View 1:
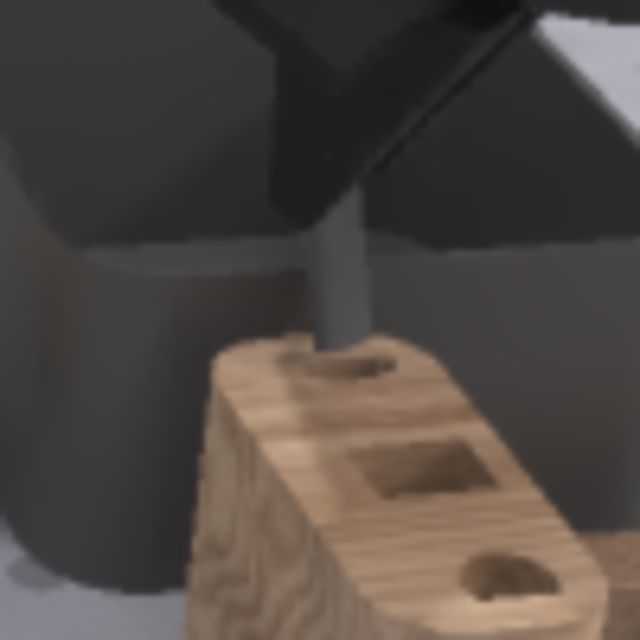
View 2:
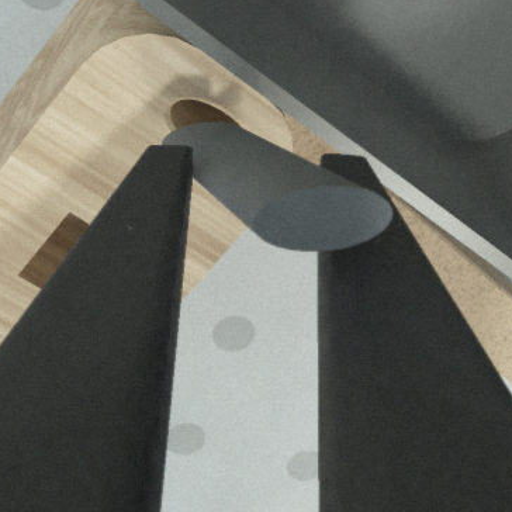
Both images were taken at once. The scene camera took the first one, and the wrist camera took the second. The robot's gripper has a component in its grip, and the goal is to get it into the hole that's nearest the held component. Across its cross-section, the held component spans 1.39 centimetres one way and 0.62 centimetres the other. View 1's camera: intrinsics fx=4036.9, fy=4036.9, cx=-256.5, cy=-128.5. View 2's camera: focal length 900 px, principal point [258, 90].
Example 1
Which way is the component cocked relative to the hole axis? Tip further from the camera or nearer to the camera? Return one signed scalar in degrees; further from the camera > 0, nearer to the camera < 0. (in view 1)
-16

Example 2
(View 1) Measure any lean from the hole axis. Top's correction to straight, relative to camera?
16° toward the camera.

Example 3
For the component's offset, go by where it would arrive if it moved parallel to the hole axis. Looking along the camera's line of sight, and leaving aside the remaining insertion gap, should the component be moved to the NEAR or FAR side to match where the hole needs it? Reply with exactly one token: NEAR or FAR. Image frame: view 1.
FAR

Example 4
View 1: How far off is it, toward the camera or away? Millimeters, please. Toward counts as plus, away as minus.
+0.7 mm

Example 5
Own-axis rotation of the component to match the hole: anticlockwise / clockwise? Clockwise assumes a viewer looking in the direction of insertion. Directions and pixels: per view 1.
clockwise

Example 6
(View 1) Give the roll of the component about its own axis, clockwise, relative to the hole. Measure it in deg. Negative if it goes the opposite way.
-37

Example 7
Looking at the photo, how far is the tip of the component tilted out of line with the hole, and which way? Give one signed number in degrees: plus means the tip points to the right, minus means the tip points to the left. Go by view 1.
12°

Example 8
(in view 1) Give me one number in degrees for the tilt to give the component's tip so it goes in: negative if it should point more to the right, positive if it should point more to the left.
+12°
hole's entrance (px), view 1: [345, 365]
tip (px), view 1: [343, 342]
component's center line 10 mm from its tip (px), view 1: [338, 280]
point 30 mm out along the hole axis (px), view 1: [367, 195]
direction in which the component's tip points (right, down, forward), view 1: [0.09, 0.99, 0.10]
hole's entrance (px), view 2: [212, 133]
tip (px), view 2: [207, 142]
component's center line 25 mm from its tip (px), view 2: [250, 170]
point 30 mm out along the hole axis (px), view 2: [230, 236]
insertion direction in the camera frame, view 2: [-0.12, -0.38, 0.92]
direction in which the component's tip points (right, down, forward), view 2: [-0.27, -0.08, 0.96]
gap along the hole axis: 0.0042 m
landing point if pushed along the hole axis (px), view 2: [205, 130]
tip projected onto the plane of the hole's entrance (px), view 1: [339, 366]
